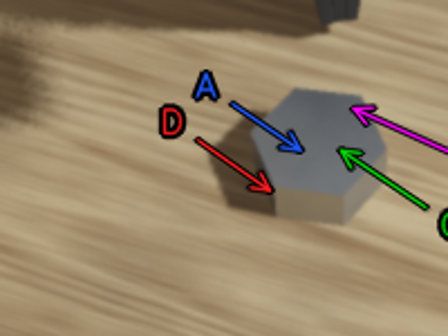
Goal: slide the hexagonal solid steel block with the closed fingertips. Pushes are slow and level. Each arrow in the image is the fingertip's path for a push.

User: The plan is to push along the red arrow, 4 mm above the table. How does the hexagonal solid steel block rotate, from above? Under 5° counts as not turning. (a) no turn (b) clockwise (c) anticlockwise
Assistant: c
